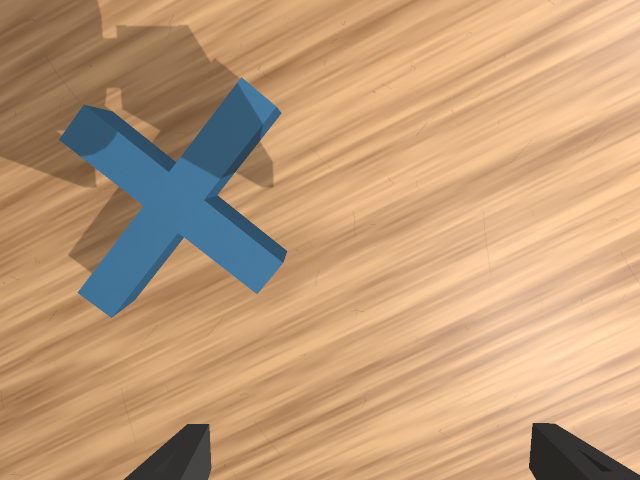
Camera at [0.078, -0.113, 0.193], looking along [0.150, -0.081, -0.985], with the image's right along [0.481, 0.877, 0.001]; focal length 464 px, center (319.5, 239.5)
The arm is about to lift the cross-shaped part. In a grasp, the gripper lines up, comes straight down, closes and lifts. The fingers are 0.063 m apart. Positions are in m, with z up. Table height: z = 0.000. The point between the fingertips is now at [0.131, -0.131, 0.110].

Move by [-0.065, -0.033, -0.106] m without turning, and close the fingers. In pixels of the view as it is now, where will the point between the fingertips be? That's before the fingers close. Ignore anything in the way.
[196, 196]

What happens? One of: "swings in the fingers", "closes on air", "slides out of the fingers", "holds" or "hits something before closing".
holds

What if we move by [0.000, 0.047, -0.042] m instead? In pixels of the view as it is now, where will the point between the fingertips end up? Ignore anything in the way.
[505, 279]

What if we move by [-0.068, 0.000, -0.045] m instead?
[235, 143]

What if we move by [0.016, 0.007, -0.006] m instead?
[431, 473]

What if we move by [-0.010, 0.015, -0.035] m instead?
[388, 311]

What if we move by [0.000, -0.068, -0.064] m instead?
[175, 420]

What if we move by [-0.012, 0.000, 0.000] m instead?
[342, 397]
